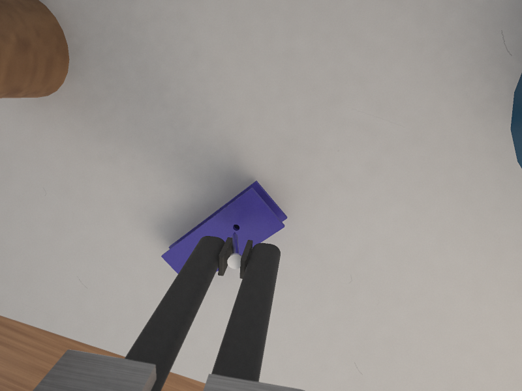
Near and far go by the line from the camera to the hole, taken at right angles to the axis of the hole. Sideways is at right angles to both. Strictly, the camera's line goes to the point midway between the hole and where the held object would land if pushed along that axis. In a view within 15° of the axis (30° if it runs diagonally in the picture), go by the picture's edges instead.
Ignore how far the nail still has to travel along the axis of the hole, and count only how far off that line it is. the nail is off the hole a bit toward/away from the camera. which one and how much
away, 1.0 mm
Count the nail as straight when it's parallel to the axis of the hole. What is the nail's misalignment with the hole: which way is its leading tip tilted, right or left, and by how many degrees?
Left, 13 degrees
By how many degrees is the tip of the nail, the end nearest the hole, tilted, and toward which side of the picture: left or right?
13° to the left
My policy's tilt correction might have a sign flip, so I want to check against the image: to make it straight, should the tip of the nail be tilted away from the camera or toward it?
The tip should be tilted toward the camera.
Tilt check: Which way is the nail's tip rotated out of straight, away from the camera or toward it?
The tip is rotated 11° away from the camera.
